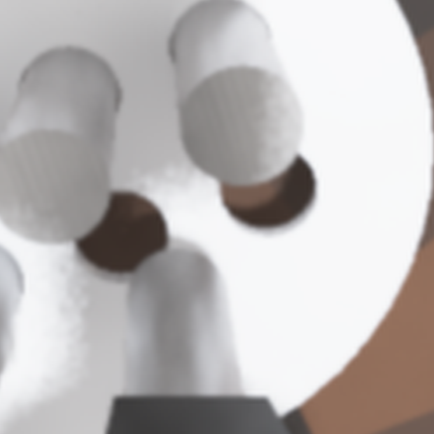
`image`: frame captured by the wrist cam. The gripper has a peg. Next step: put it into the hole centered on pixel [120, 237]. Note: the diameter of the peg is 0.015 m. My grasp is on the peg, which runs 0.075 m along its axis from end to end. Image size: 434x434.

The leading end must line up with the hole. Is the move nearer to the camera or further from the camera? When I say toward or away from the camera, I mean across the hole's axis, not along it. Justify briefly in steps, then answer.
Leading end at (177, 296), hole at (120, 237)
Gap along the axis ≈ 15.2 mm
Pushed straight in, it lands at (175, 253)
Its miss has a component of 17.0 px further from the camera
Scale that way ≈ 5.84 px/mm
Offset = 17.0 / 5.84 = 2.9 mm
Answer: nearer
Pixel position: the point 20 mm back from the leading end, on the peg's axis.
(182, 364)
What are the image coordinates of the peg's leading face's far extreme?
(177, 342)
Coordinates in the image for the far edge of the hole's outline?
(121, 282)
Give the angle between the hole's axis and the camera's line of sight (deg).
23°
